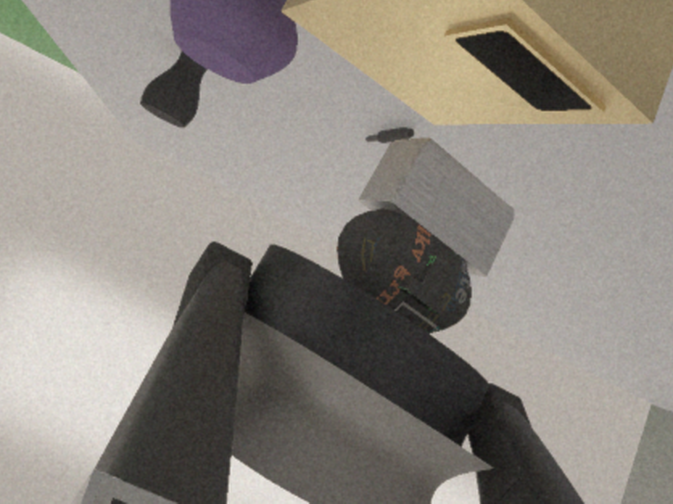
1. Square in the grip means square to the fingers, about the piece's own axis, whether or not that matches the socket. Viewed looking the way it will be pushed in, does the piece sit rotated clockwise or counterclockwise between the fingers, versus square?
clockwise

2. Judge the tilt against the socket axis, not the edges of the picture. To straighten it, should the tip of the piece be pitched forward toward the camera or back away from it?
The tip should be pitched forward toward the camera.

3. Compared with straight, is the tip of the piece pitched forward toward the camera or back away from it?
The tip is pitched back away from the camera.

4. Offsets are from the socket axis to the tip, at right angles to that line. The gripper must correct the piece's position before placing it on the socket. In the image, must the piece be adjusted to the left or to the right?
To the right

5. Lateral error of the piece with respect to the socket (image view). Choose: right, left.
Left

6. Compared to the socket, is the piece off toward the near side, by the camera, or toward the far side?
Toward the far side, 6 mm.

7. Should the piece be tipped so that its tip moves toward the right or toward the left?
Its tip should move toward the left.

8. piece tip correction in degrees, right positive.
-4

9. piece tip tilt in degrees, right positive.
4

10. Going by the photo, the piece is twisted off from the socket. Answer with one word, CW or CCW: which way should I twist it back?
CW

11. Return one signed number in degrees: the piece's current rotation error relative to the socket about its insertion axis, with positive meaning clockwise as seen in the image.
-4
